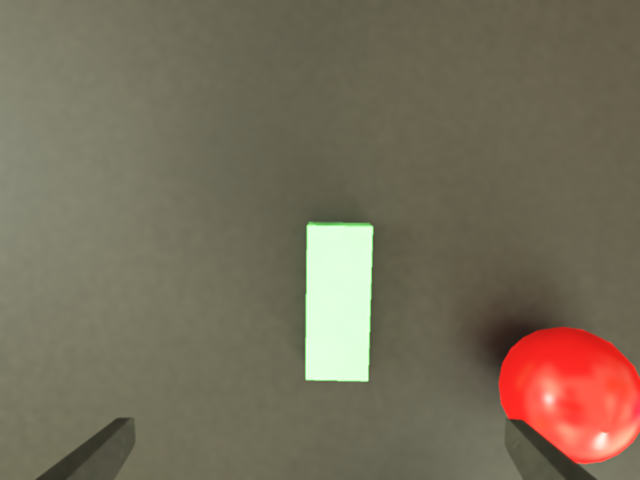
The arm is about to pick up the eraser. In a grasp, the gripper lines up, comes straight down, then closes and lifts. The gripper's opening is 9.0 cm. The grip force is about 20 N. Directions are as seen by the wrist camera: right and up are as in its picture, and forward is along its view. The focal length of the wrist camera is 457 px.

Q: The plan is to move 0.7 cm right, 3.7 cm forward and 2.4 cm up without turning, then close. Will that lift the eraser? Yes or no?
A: No

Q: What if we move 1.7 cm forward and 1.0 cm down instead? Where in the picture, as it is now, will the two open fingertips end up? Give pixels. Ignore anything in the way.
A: (159, 439) and (480, 441)

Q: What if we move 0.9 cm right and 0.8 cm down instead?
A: (169, 462) and (540, 464)

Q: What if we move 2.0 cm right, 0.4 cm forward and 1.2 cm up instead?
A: (220, 375) and (577, 376)
